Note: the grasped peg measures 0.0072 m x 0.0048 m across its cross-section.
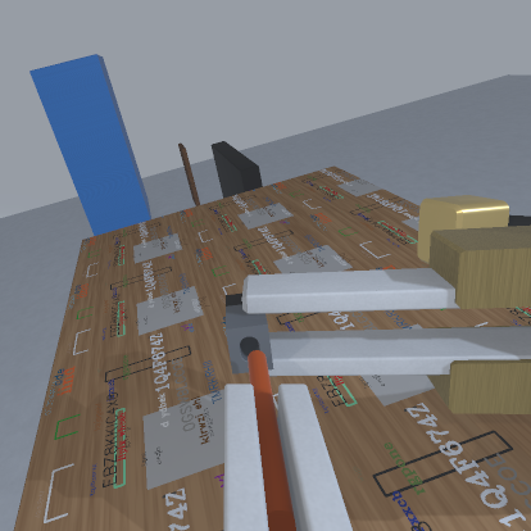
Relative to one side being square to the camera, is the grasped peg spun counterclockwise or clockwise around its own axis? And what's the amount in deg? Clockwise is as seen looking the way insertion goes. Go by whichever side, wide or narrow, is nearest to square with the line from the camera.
1 deg counterclockwise

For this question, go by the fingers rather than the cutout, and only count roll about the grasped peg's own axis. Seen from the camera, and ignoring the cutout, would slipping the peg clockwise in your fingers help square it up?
Yes

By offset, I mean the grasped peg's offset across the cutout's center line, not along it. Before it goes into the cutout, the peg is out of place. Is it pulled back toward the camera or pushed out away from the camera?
Pushed out

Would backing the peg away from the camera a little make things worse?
Yes

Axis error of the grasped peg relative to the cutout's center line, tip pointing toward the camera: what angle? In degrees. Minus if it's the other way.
0

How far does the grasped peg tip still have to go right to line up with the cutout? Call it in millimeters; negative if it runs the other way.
-2

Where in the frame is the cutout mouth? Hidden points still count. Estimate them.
x=249, y=349

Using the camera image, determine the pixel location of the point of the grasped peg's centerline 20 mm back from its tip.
x=264, y=413

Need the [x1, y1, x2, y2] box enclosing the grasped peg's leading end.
[247, 350, 267, 374]

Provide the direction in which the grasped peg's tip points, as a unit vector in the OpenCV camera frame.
[0.03, -0.25, 0.97]

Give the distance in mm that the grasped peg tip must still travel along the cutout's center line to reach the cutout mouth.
5 mm

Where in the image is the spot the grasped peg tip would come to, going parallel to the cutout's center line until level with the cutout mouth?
x=256, y=352
